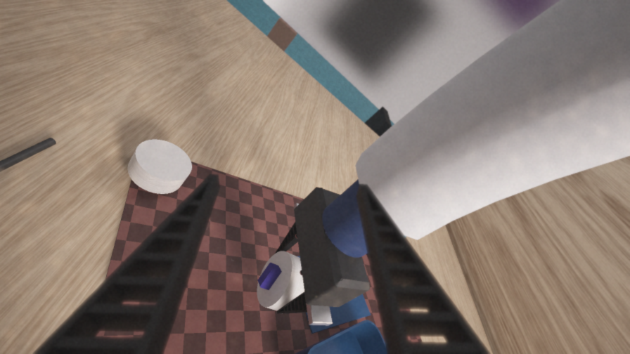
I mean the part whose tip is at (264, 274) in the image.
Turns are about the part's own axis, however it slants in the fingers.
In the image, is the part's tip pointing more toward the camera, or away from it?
toward

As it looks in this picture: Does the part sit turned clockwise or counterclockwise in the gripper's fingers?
counterclockwise

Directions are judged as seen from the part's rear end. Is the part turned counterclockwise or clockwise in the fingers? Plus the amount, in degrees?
clockwise, 31°
